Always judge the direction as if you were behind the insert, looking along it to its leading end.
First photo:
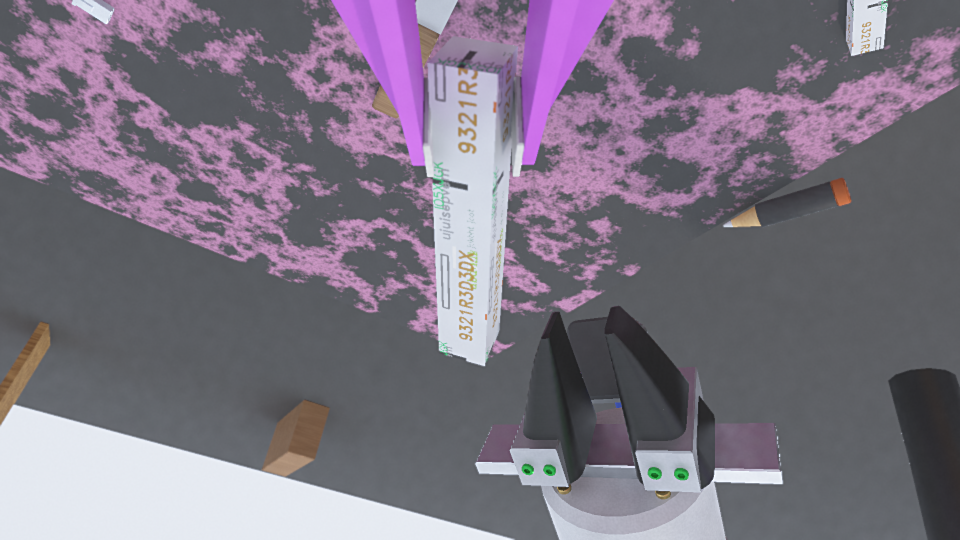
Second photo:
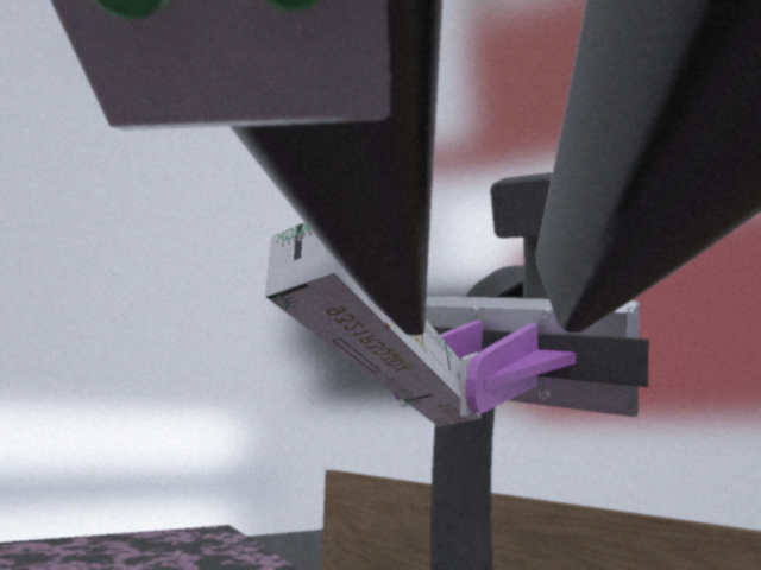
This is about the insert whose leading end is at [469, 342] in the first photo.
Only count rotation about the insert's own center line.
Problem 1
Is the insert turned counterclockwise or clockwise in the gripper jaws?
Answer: Clockwise

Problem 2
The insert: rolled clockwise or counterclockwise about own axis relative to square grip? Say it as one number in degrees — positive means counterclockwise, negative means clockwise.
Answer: -20
